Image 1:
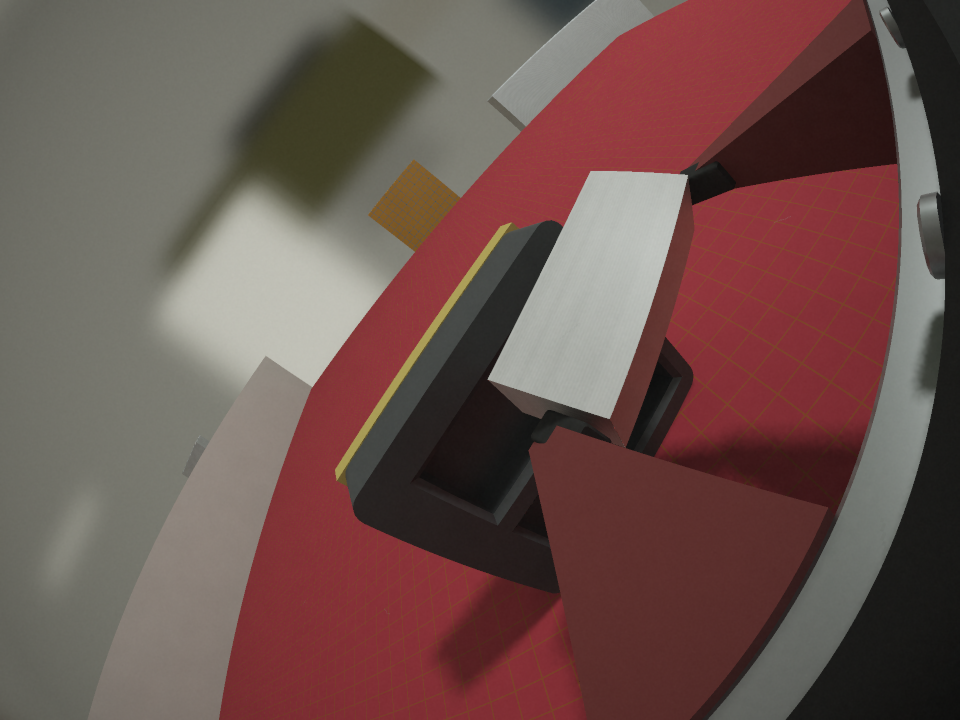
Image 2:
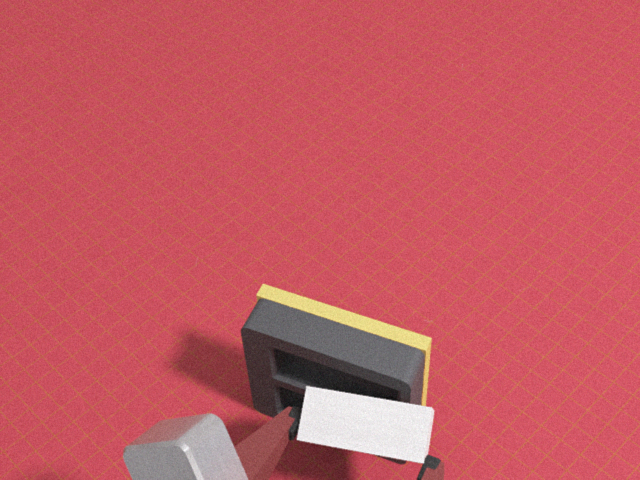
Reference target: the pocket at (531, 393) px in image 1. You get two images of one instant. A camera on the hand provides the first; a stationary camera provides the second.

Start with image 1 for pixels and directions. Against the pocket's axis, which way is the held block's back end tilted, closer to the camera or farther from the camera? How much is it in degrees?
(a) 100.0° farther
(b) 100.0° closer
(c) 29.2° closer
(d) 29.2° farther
d

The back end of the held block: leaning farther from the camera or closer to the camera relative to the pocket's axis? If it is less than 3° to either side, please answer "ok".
farther
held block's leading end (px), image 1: (561, 283)
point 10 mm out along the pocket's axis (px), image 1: (552, 402)
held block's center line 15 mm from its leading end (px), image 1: (621, 293)
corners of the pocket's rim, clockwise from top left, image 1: (564, 260), (621, 317), (496, 517), (421, 480)
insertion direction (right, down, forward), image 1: [-0.40, -0.10, 0.91]
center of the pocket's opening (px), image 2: (333, 384)
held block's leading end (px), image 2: (370, 398)
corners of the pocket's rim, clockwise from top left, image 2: (271, 349), (396, 392), (395, 419), (275, 377)
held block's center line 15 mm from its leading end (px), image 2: (365, 430)
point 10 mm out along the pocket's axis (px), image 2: (325, 400)
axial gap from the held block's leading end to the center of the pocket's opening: 9.2 mm
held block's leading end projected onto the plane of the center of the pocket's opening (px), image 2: (377, 383)
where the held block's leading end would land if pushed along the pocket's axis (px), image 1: (540, 284)

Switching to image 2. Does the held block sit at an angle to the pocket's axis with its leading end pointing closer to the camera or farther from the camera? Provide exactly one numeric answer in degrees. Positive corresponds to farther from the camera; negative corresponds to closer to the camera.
-25.1

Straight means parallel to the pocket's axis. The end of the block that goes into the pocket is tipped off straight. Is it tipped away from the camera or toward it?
toward
